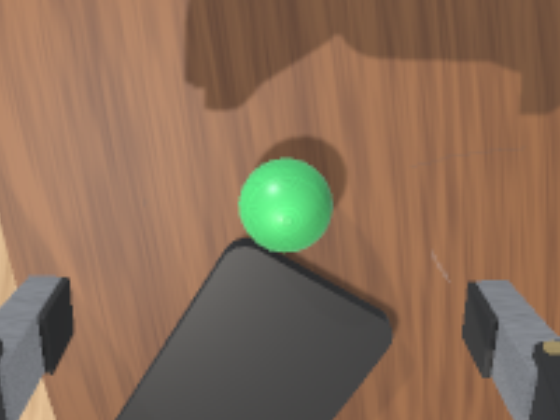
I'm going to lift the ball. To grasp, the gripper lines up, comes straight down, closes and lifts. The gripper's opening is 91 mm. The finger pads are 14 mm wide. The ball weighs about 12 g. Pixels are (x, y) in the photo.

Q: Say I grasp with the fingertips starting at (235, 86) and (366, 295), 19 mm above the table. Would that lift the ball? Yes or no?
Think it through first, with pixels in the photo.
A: Way in: clear.
The fingers overlap it by 14 mm from their tips.
Width at the pads: 32 mm
Once gripped, the pads press on it about 15° from head-on.
Weight: about 12 g
Center of mass: (285, 205), 8 mm horizontally from the middle of where it's gripped
The pads can hold that.
Answer: Yes
